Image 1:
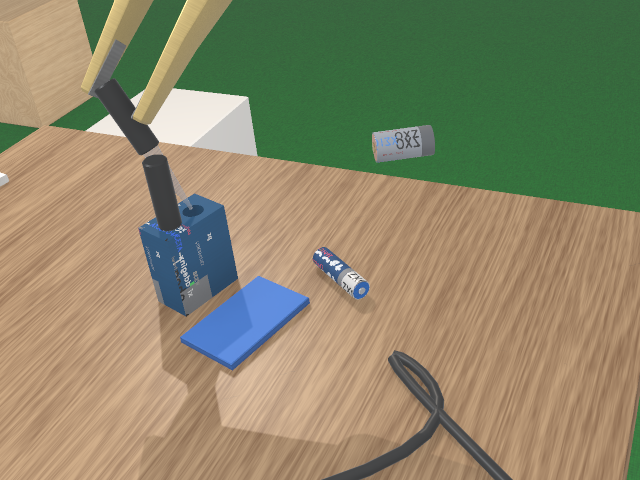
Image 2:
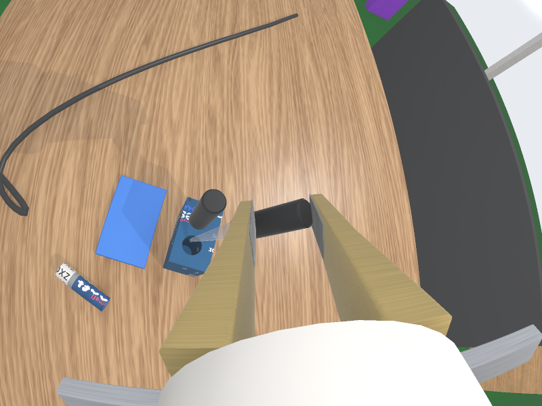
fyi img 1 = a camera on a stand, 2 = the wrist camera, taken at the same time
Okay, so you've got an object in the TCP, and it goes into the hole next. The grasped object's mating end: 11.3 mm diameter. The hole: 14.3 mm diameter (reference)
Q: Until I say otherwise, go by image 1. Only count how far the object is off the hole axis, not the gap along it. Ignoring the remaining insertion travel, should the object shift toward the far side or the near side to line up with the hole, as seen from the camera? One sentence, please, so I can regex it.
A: It should shift toward the far side.
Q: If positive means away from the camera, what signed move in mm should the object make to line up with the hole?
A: +3 mm
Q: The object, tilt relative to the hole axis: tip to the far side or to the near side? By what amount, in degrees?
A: 18.2° to the near side
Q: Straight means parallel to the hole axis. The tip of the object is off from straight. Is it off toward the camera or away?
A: toward
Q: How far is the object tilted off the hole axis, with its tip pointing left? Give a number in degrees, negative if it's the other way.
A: -21.9
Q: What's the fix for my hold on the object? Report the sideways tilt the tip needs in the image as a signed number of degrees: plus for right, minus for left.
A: -21.9°
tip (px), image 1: [191, 208]
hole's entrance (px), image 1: [193, 210]
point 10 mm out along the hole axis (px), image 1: [190, 197]
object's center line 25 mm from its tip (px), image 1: [169, 177]
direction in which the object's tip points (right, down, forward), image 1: [0.51, 0.79, 0.33]
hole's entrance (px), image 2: [192, 245]
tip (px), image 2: [190, 240]
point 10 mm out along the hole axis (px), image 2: [194, 243]
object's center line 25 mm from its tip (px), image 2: [214, 234]
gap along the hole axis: 4 mm
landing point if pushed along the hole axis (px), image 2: [189, 241]
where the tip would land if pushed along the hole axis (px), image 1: [192, 213]
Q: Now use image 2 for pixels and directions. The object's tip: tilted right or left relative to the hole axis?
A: left
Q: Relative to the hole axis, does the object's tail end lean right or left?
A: right
